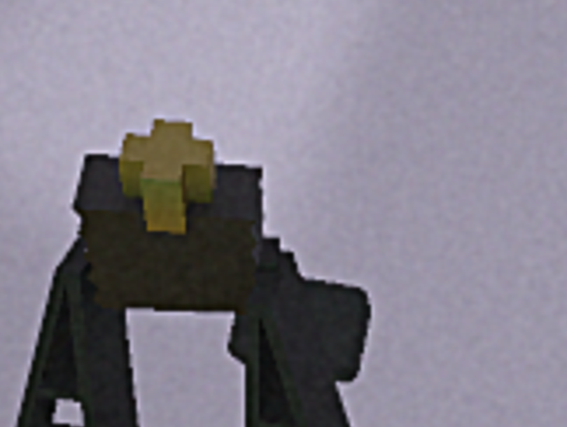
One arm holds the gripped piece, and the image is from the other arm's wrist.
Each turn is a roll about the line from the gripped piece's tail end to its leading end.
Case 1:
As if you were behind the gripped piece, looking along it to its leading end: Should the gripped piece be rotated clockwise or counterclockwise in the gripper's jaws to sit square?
Counterclockwise

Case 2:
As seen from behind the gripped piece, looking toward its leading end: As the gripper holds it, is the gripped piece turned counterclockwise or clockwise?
Clockwise
